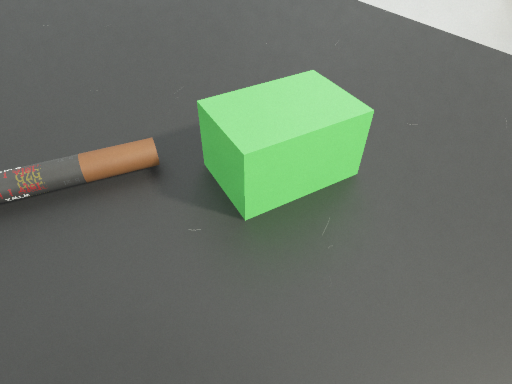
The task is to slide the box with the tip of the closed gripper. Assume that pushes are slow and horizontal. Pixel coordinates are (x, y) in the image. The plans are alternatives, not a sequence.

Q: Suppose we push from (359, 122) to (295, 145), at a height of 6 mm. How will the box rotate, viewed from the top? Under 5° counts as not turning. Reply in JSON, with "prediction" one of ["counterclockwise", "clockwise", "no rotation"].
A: {"prediction": "counterclockwise"}

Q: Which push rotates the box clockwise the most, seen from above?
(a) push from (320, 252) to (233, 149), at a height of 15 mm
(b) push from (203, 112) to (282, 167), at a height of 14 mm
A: (a)

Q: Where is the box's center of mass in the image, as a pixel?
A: (281, 139)

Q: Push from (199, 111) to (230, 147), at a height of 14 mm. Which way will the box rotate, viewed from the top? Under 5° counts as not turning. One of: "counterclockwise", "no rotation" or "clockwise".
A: counterclockwise

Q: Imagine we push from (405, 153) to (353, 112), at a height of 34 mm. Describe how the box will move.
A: It slides, and turns counterclockwise by about 20° (seen from above).

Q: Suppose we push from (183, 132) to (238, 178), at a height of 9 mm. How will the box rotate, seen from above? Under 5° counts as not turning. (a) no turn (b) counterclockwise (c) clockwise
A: b
